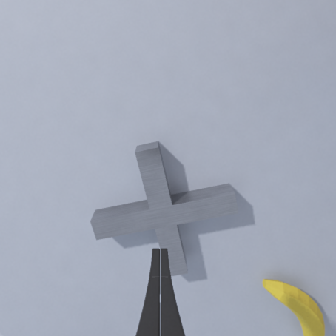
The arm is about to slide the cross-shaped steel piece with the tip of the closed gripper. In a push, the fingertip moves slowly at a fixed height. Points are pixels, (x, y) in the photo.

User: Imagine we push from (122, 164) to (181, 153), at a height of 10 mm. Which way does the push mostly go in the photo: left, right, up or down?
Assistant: right

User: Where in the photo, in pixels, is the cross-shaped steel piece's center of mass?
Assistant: (163, 211)

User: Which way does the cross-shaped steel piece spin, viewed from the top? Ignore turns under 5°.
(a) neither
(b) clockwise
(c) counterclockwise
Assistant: b
